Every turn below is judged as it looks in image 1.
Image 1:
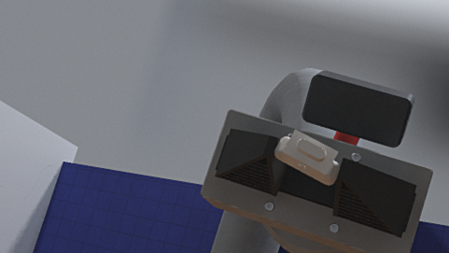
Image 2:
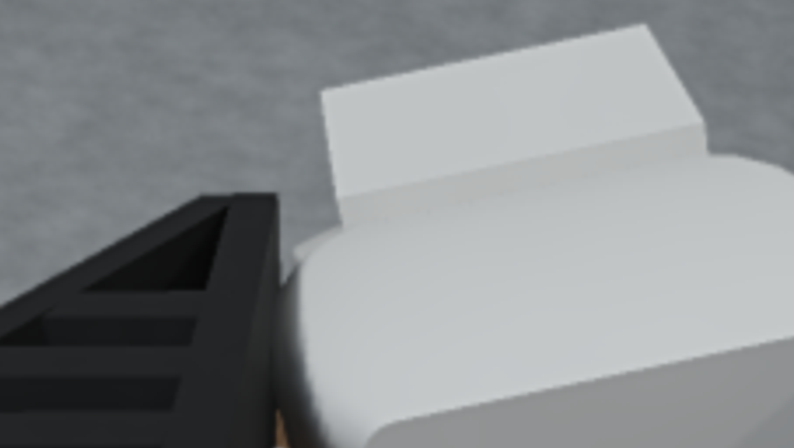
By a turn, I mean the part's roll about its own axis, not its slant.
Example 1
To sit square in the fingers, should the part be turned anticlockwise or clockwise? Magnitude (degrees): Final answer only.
10.4° anticlockwise
